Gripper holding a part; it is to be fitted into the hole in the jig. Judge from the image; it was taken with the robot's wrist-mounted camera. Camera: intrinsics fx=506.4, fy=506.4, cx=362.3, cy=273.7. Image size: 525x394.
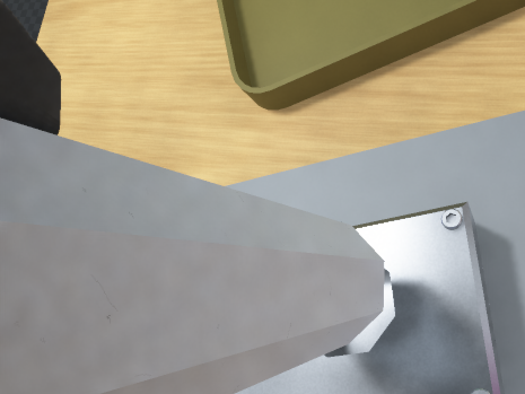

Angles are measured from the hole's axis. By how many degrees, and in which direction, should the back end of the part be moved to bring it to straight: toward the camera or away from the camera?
5°, away from the camera
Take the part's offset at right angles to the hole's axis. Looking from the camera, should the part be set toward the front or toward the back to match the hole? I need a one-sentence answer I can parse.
It should be set toward the back.
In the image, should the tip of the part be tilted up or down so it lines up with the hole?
down
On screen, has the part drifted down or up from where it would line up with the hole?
Up
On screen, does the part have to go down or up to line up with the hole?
Down
